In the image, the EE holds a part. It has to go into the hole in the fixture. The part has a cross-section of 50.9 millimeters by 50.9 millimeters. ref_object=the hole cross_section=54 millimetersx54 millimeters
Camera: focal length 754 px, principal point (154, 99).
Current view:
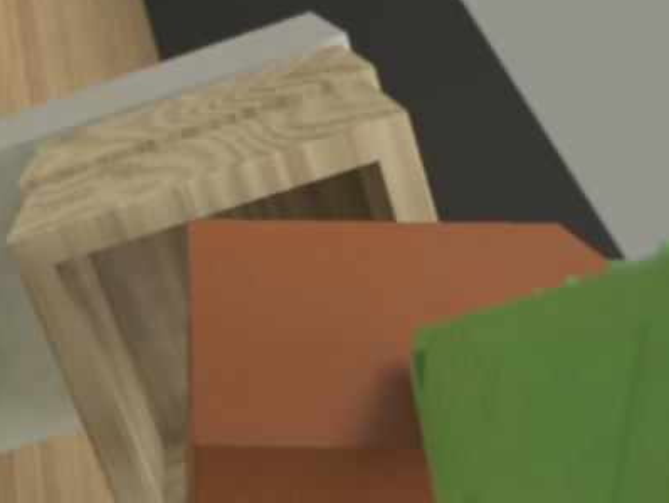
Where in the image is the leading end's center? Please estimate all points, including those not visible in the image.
(360, 385)
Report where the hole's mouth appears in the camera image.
(264, 358)
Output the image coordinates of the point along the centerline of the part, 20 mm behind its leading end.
(399, 481)
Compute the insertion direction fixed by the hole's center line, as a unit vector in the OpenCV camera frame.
[0.01, -0.22, 0.97]
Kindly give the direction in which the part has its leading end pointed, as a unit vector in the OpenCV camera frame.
[0.03, -0.21, 0.98]
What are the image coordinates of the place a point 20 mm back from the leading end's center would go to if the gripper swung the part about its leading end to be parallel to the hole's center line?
(402, 484)
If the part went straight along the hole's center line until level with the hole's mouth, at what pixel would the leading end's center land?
(339, 336)
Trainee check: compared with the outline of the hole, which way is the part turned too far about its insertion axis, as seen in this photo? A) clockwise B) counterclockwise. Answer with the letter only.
A
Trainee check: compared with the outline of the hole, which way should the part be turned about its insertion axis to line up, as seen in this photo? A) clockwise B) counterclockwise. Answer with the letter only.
B
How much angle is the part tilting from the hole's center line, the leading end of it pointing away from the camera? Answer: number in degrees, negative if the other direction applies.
1
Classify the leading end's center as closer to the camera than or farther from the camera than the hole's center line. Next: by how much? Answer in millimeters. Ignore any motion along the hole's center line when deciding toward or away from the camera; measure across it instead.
Closer, 0.1 mm
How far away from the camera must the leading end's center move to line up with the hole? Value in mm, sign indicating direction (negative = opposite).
0.1
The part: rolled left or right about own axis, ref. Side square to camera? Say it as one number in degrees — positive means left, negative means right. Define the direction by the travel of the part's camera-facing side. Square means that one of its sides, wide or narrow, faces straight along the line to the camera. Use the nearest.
-23
